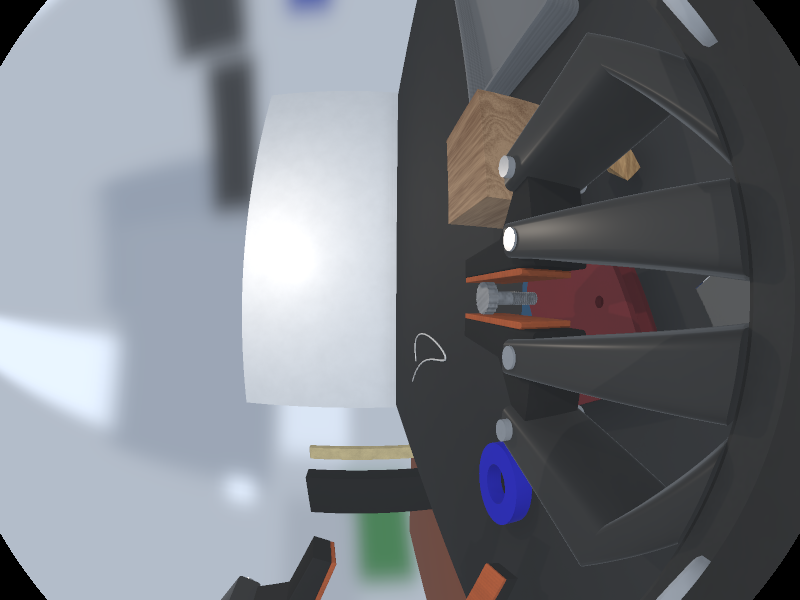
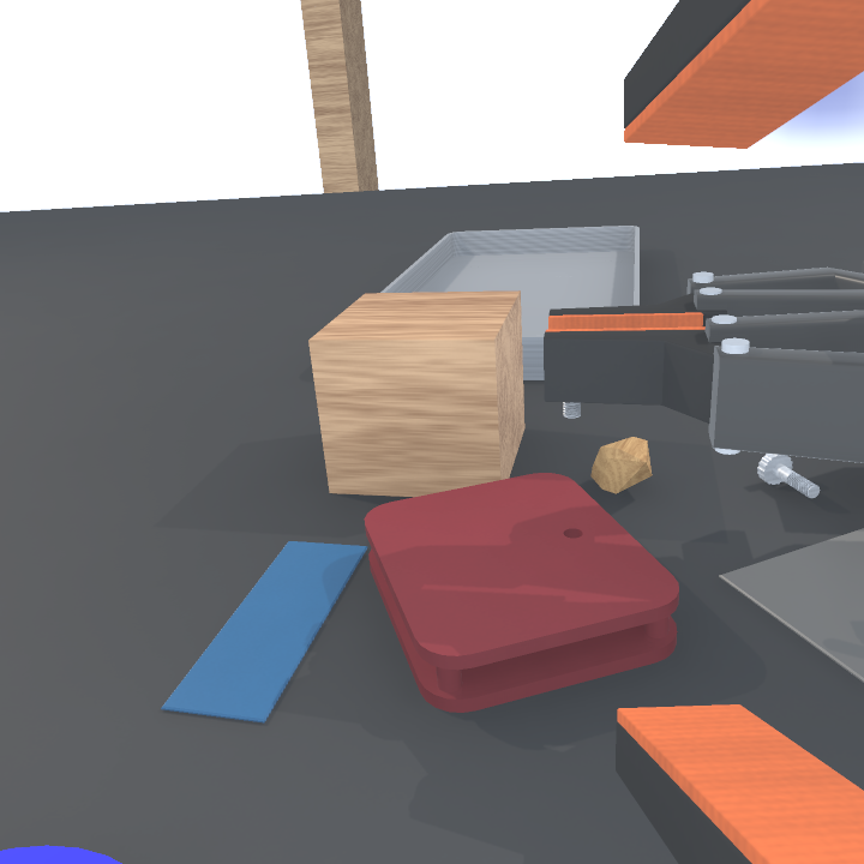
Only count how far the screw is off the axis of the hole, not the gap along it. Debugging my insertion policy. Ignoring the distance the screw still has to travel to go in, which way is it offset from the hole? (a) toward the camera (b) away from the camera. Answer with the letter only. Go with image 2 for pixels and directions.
b
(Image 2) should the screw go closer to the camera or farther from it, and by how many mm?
closer to the camera, 0.9 mm
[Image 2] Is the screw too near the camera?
No
